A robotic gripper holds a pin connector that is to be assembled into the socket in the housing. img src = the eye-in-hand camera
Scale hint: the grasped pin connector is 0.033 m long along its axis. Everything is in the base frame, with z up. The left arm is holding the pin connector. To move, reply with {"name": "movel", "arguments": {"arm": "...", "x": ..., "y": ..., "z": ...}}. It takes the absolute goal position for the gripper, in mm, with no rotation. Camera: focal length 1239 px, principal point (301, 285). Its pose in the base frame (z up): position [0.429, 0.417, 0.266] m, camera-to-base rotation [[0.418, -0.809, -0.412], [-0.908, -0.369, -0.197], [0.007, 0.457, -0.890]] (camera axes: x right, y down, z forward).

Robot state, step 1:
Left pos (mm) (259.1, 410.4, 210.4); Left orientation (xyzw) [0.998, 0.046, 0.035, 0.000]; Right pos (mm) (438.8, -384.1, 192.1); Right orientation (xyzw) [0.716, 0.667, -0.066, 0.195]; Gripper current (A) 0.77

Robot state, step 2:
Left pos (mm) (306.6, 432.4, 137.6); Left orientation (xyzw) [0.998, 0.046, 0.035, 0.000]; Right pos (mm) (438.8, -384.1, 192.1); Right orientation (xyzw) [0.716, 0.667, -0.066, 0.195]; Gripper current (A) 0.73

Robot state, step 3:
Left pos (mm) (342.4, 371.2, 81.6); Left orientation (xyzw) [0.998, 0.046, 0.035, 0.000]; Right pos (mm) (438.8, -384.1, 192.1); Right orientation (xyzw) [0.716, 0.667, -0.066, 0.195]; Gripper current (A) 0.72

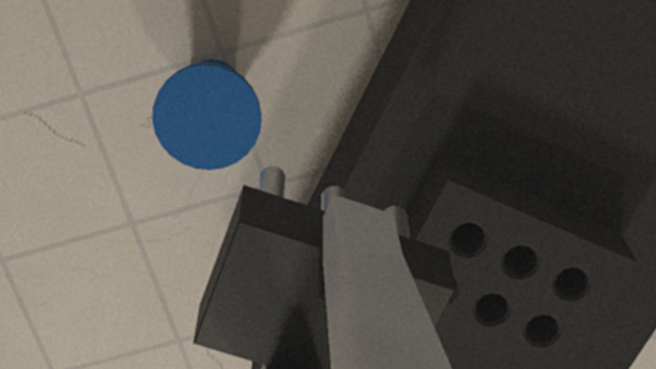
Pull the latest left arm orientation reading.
[0.998, 0.046, 0.035, 0.000]
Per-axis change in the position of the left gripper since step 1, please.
(83.3, -39.2, -128.8)
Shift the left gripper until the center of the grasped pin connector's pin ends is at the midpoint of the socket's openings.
{"name": "movel", "arguments": {"arm": "left", "x": 340.2, "y": 328.5, "z": 68.5}}
